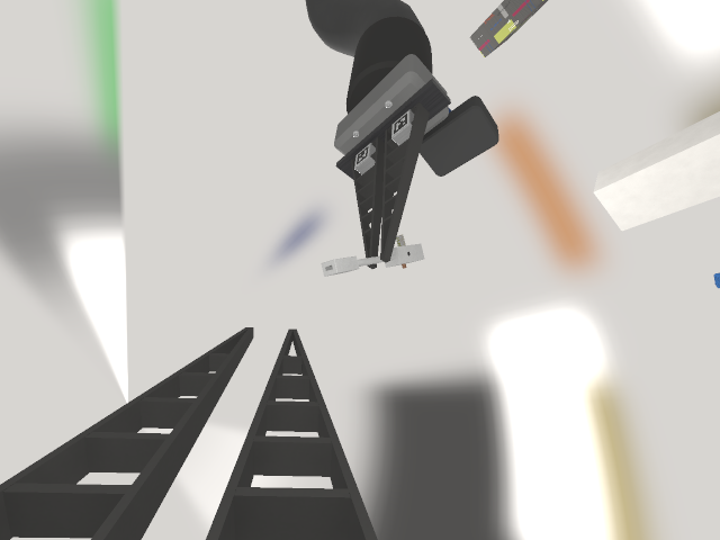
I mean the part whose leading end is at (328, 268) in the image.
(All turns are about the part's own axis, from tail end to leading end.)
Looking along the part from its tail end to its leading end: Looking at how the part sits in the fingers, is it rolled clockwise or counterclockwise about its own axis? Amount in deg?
Counterclockwise, 9 deg

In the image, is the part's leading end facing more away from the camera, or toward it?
Toward

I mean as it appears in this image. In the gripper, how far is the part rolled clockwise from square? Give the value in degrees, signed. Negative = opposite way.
9

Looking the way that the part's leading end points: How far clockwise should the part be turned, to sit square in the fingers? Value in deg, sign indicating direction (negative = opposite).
9
